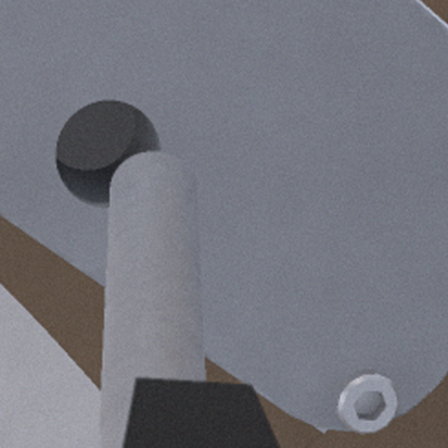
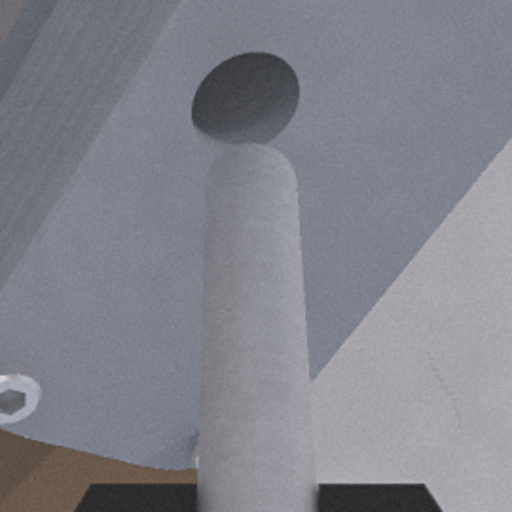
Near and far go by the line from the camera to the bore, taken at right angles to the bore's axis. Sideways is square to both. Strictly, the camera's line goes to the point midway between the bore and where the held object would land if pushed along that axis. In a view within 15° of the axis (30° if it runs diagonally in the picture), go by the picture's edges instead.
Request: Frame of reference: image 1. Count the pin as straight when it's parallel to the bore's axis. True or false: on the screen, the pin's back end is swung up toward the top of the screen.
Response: False
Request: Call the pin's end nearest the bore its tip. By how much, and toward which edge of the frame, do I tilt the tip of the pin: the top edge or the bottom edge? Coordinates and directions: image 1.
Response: 17° toward the bottom edge
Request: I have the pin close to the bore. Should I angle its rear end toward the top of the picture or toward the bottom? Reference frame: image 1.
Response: Top
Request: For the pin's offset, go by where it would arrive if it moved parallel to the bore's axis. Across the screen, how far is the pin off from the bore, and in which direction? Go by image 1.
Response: 3.0 mm to the right
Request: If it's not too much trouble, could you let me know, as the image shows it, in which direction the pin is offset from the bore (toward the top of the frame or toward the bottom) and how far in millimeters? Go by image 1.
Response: Toward the bottom of the frame, 1.5 mm
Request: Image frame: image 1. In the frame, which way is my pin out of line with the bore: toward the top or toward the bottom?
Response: bottom
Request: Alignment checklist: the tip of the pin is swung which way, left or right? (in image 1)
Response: right
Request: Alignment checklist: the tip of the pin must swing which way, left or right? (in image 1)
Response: left
